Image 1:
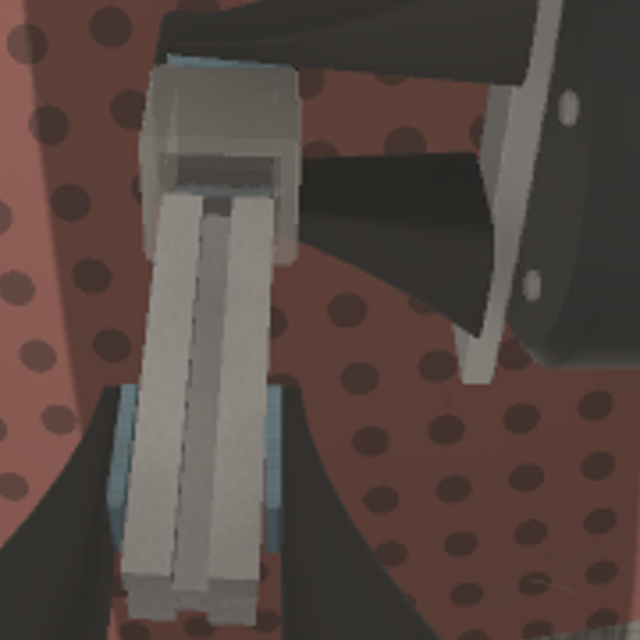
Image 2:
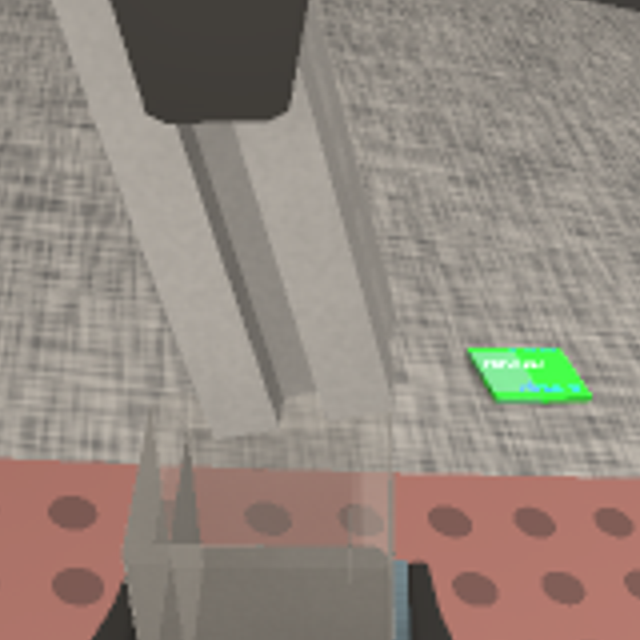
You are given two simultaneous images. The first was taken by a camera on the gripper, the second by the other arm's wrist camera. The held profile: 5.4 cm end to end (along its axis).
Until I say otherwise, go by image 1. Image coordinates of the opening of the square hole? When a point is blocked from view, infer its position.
(220, 203)

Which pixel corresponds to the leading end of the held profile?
(218, 231)

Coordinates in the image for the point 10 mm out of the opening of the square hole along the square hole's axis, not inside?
(217, 245)

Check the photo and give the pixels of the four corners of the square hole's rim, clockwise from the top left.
(165, 158), (274, 160), (272, 245), (168, 243)

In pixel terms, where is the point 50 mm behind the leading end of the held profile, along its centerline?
(193, 569)

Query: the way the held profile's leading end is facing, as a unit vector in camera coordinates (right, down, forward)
[0.05, -0.78, 0.62]

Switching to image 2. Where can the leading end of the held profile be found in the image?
(308, 369)

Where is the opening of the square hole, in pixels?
(264, 475)

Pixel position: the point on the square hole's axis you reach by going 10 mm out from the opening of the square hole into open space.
(258, 389)

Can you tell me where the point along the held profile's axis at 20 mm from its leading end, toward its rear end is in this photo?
(243, 165)

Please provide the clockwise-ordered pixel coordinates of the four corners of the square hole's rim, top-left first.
(186, 419), (351, 419), (350, 536), (168, 535)

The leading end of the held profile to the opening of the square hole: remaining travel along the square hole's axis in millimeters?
12.3 mm

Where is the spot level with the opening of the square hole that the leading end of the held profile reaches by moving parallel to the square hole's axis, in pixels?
(312, 477)

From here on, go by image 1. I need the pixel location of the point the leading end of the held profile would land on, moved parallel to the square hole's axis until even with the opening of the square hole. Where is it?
(221, 179)

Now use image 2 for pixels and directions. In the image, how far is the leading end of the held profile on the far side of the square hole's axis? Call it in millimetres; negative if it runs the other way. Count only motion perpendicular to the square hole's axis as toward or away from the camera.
-0.6

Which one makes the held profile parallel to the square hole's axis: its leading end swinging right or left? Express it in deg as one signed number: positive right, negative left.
-13

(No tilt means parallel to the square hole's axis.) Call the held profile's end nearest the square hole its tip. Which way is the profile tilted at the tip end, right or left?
Right

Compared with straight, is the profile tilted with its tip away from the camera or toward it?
It's tilted with its tip toward the camera.

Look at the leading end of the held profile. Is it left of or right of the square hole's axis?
Right

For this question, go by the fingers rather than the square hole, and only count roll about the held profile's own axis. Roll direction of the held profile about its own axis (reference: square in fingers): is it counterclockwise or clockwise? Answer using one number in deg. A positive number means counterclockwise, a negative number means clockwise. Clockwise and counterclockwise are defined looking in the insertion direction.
-2

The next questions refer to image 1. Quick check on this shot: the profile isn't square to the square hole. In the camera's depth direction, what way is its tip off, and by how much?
Toward the camera, 13°

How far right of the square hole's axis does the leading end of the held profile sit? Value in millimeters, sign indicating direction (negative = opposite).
0.0
